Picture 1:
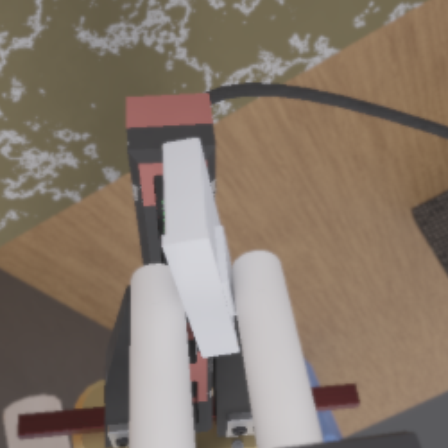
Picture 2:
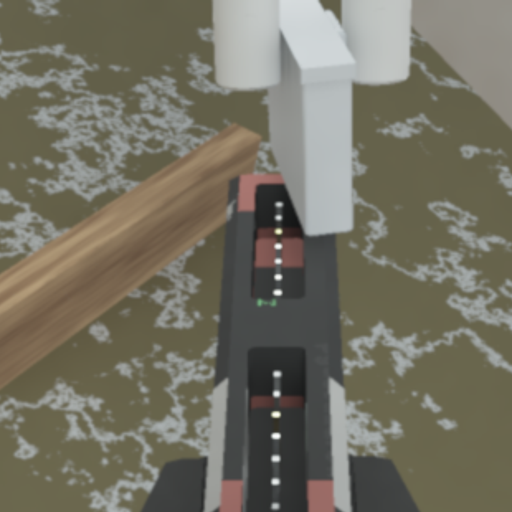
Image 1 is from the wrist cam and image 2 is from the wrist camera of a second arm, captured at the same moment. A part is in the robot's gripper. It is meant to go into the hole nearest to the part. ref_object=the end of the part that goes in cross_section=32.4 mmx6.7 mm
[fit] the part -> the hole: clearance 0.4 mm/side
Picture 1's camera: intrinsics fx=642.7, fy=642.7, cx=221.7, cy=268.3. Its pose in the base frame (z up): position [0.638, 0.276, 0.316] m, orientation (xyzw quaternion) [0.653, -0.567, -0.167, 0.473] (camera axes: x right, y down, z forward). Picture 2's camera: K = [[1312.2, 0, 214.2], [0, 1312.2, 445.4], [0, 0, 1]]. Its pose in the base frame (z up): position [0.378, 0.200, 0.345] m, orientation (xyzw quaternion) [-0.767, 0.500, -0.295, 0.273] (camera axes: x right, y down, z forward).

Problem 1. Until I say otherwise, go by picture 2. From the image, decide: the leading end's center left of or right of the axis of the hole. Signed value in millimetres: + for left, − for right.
-4.5
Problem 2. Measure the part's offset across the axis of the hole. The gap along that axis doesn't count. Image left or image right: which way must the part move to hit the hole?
Image left
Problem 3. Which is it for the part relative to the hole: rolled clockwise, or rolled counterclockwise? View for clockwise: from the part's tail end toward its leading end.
Counterclockwise
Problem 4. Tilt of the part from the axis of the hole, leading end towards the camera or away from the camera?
Towards
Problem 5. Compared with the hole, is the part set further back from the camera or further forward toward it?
Further back
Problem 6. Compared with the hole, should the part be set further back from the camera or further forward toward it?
Further forward
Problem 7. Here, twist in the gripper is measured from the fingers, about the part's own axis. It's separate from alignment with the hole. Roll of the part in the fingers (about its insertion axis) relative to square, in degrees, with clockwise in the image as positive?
-5°
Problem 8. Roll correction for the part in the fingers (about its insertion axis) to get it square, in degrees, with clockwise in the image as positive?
5°
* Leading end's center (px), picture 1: (197, 202)
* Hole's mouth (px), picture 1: (175, 229)
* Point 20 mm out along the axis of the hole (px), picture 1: (182, 309)
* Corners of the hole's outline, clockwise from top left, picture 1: (152, 174), (191, 172), (194, 273), (162, 276)
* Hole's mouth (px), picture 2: (278, 237)
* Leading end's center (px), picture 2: (308, 186)
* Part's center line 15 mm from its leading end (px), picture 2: (306, 90)
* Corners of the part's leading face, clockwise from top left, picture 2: (269, 146), (310, 141), (353, 231), (306, 237)
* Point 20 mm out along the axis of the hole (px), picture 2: (276, 108)
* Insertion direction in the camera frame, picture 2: [0.04, 0.78, 0.63]
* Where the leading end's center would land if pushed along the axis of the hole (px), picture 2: (308, 201)
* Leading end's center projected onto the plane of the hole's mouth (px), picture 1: (196, 193)
